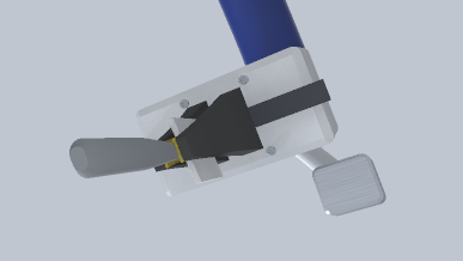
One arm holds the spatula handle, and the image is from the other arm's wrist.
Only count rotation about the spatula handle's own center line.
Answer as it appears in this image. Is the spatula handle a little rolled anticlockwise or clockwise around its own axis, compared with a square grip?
anticlockwise
